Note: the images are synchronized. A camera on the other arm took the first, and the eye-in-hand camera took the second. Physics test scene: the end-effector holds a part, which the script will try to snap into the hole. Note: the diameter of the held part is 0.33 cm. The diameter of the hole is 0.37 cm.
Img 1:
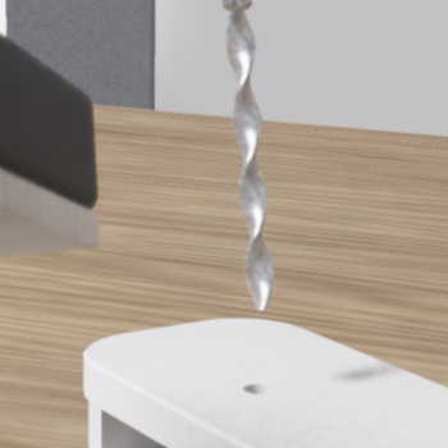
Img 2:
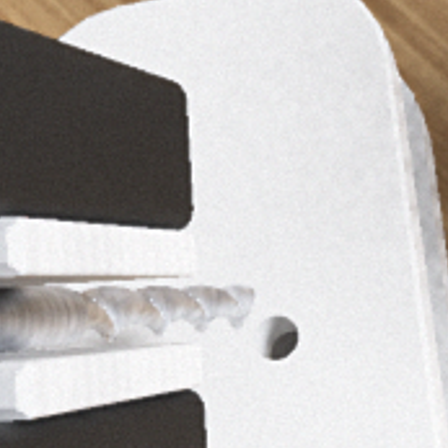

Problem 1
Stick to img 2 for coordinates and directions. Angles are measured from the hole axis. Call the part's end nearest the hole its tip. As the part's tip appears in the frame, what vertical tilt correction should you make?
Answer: Tip tilted down
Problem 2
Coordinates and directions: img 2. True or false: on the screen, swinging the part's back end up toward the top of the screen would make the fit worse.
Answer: False
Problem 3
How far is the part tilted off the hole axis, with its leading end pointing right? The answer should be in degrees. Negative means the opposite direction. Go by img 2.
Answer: 1
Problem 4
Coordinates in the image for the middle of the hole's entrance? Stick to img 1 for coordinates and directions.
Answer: [259, 389]
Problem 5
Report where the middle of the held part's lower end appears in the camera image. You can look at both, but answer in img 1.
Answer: [262, 309]
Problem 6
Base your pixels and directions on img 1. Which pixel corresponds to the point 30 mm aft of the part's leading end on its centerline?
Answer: [239, 31]
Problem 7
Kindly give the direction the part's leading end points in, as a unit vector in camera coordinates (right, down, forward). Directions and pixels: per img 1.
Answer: [0.08, 0.99, 0.13]
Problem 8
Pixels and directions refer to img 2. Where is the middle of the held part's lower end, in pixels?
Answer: [241, 306]
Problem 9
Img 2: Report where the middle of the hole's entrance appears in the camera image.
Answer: [276, 337]
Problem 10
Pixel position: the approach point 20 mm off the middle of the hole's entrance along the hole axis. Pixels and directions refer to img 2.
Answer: [196, 264]
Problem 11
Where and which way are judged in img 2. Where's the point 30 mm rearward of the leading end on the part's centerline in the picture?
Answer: [79, 315]
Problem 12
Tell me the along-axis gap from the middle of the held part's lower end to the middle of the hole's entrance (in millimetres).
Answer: 9.4 mm
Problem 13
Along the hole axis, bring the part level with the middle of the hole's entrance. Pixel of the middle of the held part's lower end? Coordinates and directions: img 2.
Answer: [276, 337]
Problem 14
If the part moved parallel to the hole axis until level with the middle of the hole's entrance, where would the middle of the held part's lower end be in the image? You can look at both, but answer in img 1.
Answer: [259, 389]
